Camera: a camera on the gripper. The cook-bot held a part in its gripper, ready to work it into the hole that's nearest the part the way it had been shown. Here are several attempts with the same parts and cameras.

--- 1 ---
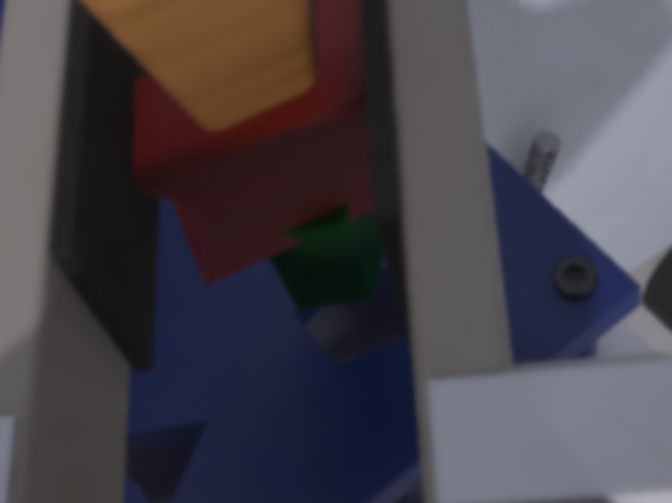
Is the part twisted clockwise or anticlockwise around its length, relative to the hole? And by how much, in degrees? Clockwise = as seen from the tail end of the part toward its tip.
15° clockwise
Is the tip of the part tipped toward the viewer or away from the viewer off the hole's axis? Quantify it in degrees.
5° away
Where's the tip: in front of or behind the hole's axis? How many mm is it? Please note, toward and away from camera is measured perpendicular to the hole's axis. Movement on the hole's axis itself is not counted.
2 mm behind
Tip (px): (331, 258)
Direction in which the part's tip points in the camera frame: [0.24, 0.46, 0.86]

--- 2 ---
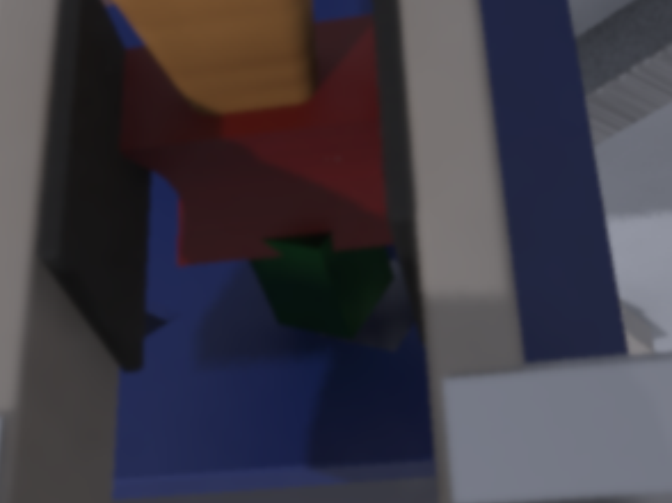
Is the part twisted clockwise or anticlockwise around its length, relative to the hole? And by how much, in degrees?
0°
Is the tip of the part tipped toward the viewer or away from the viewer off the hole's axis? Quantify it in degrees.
0°
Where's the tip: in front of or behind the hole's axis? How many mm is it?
1 mm behind
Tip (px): (330, 287)
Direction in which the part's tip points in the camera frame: [0.23, 0.54, 0.81]
